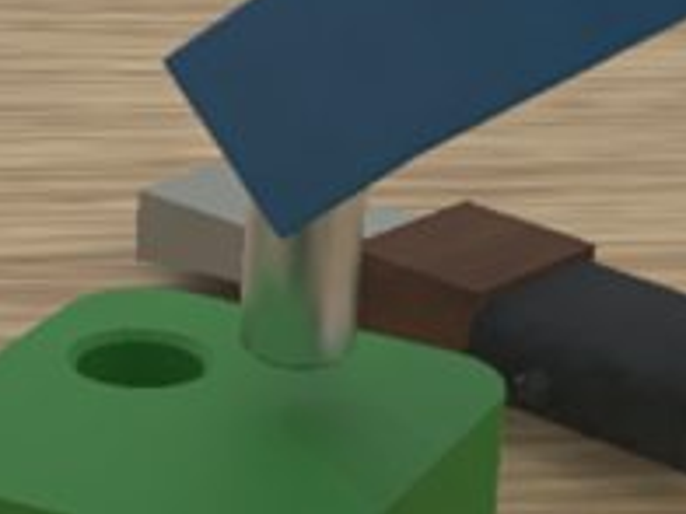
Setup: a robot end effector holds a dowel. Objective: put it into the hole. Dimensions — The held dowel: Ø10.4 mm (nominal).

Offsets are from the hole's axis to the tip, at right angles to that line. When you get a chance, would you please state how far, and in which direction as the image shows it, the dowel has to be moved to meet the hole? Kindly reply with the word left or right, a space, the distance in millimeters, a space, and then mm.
left 14.2 mm
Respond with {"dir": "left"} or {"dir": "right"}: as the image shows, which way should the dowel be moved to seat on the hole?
{"dir": "left"}
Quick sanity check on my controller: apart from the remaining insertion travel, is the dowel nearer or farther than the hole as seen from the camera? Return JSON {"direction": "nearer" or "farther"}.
{"direction": "nearer"}
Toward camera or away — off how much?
6.2 mm toward the camera.
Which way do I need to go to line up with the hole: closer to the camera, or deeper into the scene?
Deeper into the scene.
